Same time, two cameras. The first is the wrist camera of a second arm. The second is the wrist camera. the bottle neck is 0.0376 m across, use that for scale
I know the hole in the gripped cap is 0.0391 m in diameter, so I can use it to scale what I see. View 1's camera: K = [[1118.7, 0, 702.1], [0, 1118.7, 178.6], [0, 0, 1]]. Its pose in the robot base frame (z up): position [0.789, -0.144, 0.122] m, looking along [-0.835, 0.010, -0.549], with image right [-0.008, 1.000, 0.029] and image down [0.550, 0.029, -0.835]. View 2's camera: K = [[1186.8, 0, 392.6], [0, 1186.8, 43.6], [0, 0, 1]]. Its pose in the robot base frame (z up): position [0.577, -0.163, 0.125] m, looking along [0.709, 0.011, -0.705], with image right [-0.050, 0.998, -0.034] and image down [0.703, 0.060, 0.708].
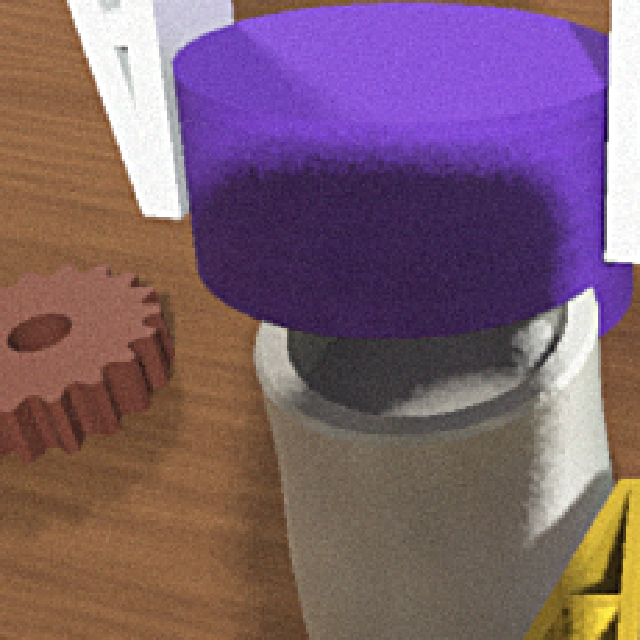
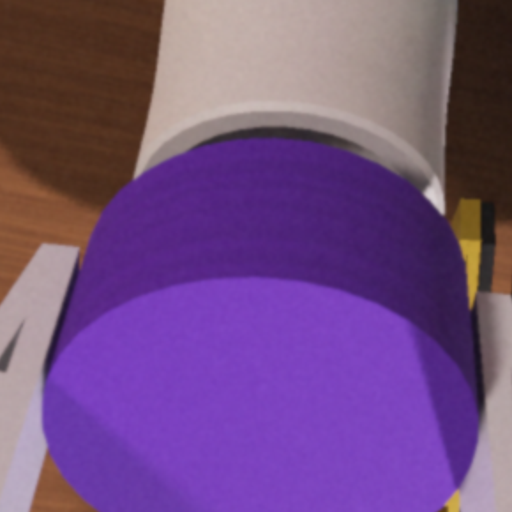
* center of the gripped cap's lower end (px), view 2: (277, 286)
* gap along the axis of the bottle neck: 11 mm
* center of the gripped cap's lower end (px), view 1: (417, 238)
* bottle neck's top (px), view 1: (430, 316)
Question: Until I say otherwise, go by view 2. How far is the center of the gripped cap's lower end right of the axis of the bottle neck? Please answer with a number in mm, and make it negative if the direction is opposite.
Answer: 0
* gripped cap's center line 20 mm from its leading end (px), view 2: (261, 430)
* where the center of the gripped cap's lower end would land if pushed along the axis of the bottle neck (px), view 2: (286, 210)
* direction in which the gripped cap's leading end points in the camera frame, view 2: [0.00, -0.55, 0.83]
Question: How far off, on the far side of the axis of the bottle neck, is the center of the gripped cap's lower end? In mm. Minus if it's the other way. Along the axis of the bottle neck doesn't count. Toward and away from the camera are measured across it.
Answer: 0
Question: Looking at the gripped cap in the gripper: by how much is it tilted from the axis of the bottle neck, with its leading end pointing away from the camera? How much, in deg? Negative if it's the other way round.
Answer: 12
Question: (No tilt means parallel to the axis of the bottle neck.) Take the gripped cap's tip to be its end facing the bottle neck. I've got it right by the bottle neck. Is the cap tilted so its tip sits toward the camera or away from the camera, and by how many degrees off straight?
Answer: Tip away from the camera, 12°
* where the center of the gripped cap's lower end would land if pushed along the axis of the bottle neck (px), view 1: (428, 316)
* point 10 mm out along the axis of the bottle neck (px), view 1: (420, 245)
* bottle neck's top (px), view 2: (288, 210)
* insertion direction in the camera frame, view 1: [-0.03, 0.83, 0.55]
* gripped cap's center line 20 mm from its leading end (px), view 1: (410, 57)
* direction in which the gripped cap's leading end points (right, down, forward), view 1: [-0.06, 0.93, 0.37]
